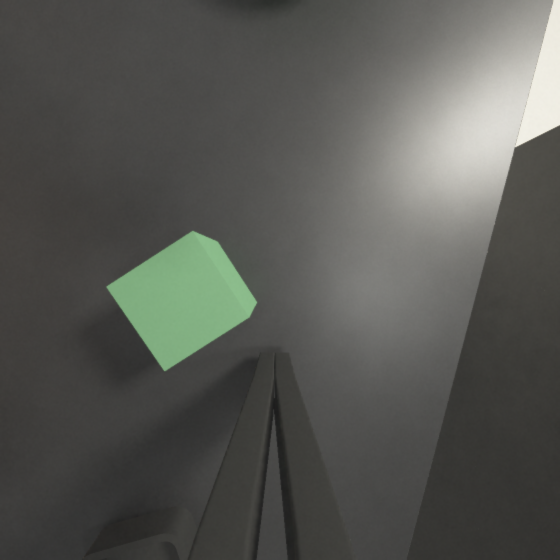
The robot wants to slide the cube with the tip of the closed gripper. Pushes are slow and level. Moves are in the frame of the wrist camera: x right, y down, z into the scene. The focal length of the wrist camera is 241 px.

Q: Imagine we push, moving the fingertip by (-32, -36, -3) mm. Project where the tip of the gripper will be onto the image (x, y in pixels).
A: (220, 311)

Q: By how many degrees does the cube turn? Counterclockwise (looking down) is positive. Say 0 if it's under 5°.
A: 0

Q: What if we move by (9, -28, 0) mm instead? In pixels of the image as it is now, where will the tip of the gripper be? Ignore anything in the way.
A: (289, 322)

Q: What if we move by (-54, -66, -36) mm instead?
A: (152, 253)

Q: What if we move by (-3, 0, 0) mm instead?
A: (269, 369)
